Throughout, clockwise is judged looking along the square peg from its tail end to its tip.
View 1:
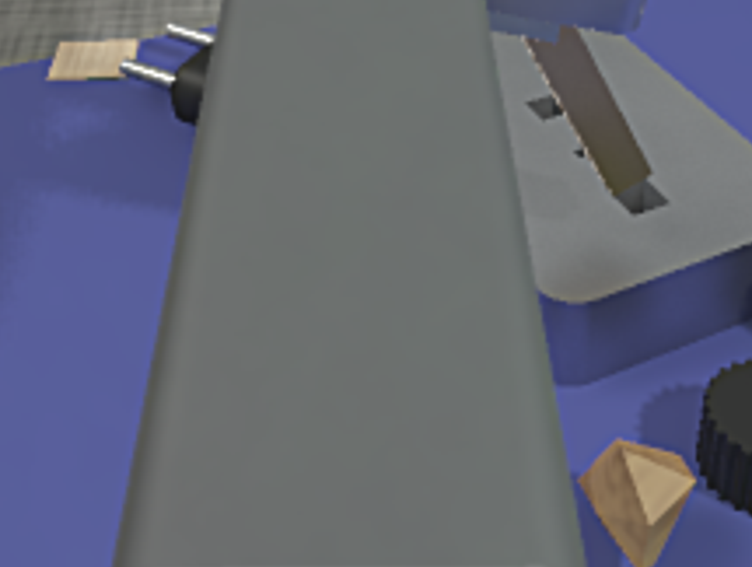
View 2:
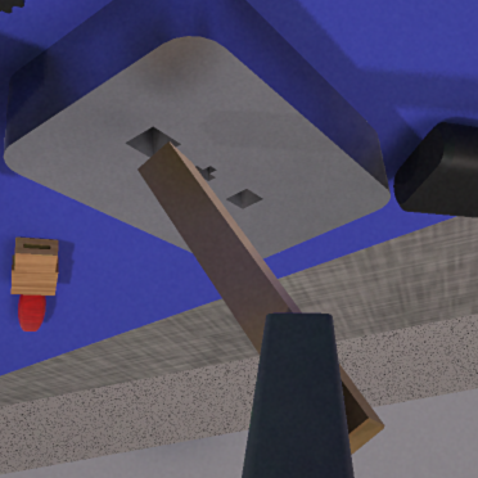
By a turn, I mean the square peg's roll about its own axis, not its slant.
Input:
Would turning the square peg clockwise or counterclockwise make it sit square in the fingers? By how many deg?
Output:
27.5° clockwise
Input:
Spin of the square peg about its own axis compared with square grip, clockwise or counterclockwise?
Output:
Counterclockwise
